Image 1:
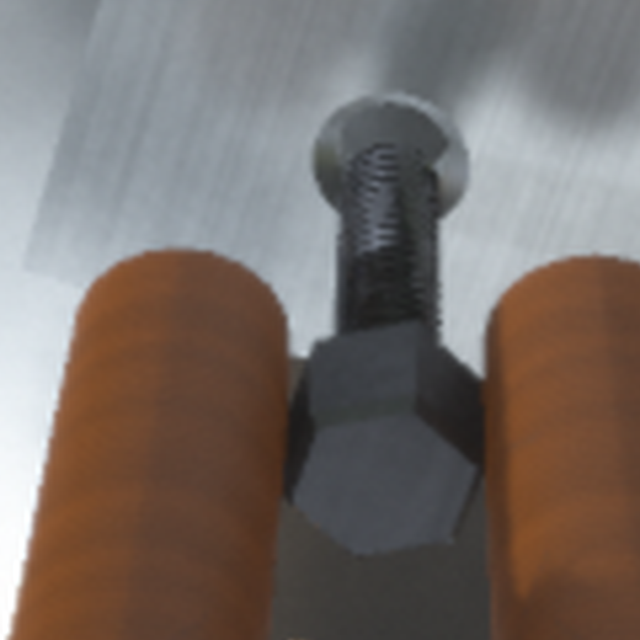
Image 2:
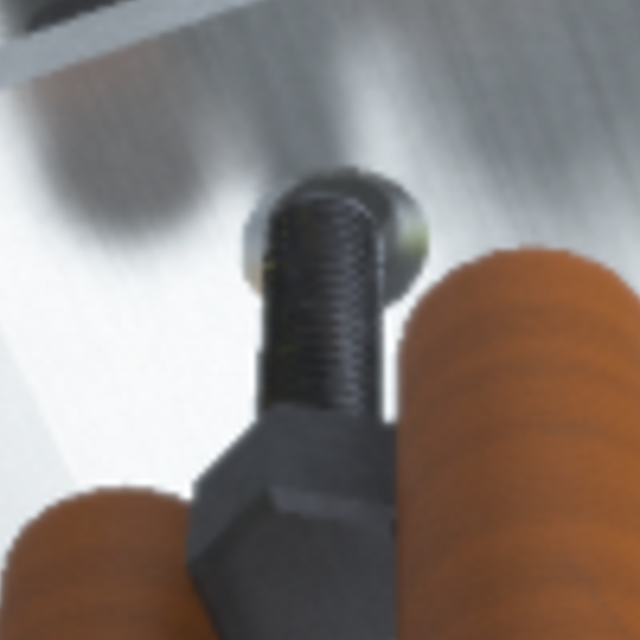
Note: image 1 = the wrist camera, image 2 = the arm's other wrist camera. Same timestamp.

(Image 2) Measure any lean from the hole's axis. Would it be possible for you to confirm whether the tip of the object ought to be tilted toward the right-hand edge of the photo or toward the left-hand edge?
It ought to be tilted toward the left-hand edge.
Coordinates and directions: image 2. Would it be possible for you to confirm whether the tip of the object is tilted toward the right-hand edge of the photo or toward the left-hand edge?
It is tilted toward the right-hand edge.
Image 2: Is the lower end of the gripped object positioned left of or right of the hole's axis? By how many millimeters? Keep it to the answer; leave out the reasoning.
0.4 mm left
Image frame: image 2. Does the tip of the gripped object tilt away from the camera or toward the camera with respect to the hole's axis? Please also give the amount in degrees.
1° away
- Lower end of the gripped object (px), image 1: [390, 182]
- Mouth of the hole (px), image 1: [391, 164]
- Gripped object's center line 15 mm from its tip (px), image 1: [386, 386]
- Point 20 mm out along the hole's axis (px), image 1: [352, 418]
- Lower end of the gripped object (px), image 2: [324, 240]
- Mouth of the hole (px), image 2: [334, 247]
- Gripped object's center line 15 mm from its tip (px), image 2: [317, 480]
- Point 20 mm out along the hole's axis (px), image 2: [381, 588]
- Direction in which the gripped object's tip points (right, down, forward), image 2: [0.00, -0.37, 0.93]
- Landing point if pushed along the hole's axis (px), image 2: [323, 234]
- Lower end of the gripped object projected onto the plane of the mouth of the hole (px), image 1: [390, 178]
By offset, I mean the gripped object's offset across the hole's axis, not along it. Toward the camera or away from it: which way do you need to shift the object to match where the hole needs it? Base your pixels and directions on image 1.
Toward
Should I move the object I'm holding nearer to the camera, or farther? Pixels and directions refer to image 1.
I should move it nearer.
